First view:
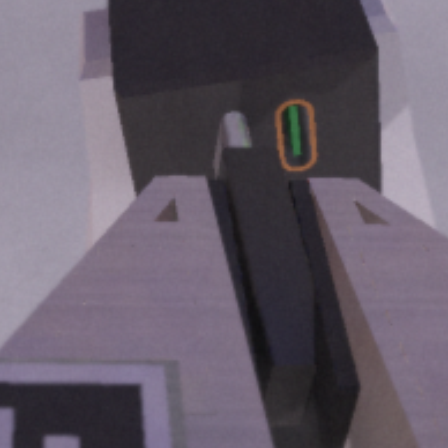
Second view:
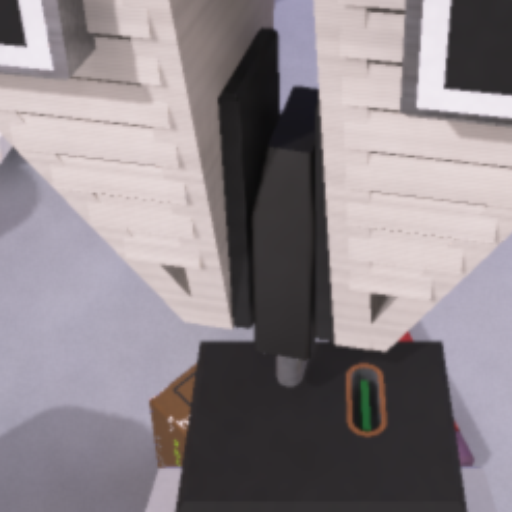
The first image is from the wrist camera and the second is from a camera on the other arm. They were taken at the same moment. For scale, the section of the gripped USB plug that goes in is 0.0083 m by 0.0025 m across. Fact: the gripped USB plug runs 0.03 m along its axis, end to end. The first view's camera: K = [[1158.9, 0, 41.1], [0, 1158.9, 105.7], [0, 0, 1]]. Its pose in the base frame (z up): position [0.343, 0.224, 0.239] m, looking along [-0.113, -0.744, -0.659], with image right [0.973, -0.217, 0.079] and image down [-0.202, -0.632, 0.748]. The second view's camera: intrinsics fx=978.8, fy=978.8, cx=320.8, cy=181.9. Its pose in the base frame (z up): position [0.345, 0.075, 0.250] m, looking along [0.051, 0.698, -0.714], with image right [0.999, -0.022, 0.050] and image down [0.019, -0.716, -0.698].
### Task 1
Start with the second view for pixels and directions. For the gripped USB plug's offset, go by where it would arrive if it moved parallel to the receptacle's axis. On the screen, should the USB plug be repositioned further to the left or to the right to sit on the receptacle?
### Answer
It should be repositioned further to the right.
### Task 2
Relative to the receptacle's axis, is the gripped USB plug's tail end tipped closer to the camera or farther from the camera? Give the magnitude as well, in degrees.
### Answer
5° closer
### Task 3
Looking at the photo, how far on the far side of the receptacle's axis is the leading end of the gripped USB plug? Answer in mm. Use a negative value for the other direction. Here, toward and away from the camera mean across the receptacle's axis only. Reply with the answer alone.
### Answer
3.0
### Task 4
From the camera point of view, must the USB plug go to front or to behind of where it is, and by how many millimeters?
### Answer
To front, 3.0 mm
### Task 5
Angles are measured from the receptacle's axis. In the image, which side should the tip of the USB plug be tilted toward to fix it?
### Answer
Right
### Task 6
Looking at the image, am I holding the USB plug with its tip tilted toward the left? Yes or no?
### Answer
Yes
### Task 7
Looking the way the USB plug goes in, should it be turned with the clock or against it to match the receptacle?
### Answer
Against it
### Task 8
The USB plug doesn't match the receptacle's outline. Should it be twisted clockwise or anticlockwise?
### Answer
anticlockwise
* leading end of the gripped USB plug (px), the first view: (228, 140)
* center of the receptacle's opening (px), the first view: (296, 136)
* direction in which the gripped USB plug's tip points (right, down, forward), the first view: [-0.04, -0.68, 0.73]
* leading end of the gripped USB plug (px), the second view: (296, 356)
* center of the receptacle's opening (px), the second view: (365, 398)
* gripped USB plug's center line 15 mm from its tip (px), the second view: (299, 247)
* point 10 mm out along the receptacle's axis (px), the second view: (368, 324)
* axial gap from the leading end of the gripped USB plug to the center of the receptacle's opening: 2.8 mm
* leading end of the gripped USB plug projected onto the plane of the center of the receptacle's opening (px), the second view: (296, 375)
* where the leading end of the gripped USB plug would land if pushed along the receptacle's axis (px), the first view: (225, 122)
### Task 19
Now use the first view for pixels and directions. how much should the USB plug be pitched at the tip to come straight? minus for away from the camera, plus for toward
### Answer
-5°
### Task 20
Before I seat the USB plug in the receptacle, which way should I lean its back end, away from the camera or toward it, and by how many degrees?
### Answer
Toward the camera, by 5 degrees.
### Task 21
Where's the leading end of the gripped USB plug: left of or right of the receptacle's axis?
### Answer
left
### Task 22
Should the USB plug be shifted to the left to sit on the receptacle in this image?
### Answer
No
